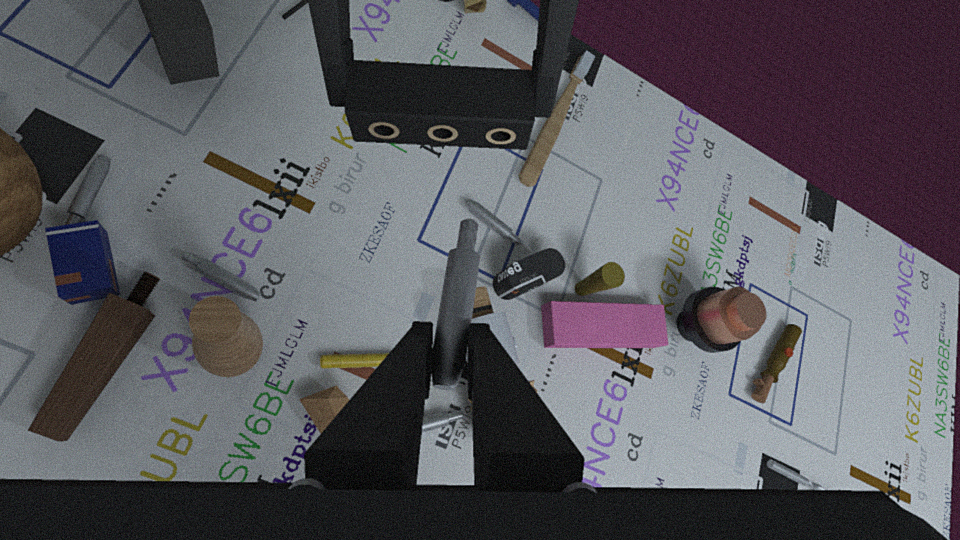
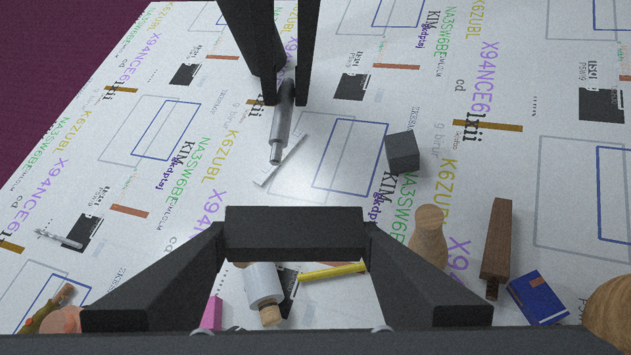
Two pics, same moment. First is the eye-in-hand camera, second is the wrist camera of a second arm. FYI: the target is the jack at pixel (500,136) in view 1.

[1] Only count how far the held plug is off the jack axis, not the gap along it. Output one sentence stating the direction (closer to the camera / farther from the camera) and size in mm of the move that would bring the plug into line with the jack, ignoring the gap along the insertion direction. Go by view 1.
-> Move it 2.2 mm closer to the camera.
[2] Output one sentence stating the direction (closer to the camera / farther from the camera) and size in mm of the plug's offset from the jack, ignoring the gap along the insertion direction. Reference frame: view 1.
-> The plug is 2.2 mm farther from the camera.
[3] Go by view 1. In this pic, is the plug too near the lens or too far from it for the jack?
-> Too far
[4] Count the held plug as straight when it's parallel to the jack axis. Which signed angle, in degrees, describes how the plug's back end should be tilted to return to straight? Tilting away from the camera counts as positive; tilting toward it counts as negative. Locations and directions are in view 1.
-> +6°
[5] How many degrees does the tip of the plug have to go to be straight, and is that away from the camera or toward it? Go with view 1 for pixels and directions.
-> 6°, toward the camera
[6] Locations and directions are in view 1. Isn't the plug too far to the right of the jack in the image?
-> No
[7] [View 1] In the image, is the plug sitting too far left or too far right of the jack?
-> Left
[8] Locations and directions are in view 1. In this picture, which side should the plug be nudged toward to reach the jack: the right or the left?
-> It should be nudged toward the right.
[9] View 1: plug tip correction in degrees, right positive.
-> -6
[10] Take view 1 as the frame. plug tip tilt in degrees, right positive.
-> 6
